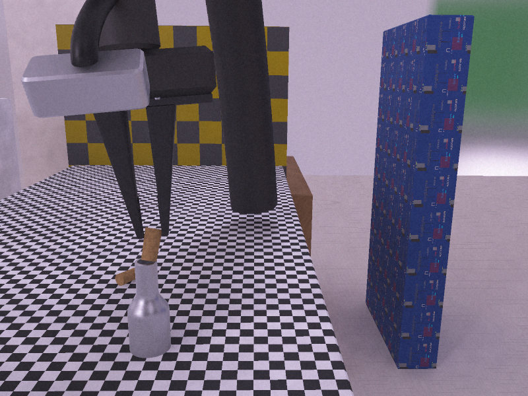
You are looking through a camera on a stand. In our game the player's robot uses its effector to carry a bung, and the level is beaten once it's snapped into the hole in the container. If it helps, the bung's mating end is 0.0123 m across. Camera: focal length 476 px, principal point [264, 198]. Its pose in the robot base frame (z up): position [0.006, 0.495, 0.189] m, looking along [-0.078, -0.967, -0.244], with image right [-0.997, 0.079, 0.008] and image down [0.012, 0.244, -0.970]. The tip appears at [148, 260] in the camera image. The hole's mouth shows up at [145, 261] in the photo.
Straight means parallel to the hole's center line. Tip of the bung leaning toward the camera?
Yes
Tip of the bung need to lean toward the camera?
No
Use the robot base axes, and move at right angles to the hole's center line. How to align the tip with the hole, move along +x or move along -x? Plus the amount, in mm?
+x, 3.2 mm
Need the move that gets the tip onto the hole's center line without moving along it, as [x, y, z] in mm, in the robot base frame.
[3.2, -4.4, 0.0]
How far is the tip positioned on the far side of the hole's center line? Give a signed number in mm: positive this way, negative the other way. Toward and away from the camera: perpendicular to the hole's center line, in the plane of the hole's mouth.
-4.9
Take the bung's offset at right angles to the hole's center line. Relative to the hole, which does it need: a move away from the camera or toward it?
away
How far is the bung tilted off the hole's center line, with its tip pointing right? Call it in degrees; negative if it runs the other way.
-12
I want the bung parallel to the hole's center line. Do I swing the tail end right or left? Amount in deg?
left, 12°
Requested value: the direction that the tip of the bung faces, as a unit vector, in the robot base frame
[0.15, 0.33, -0.93]
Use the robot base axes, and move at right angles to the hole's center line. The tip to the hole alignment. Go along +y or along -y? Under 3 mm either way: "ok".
-y
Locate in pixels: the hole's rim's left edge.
[137, 261]
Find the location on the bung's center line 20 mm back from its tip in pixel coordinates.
[152, 234]
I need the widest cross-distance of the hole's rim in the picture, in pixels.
17 px
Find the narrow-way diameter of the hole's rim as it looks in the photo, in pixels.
6 px
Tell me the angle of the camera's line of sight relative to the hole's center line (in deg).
69°
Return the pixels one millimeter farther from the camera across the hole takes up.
0.5
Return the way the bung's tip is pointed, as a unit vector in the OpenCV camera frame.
[-0.13, 0.99, -0.11]
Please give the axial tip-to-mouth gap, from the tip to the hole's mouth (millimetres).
2.3 mm
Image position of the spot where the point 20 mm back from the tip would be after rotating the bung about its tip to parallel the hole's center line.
[147, 235]
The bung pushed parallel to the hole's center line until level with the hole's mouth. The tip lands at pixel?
[149, 263]
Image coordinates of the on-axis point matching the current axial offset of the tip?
[145, 258]
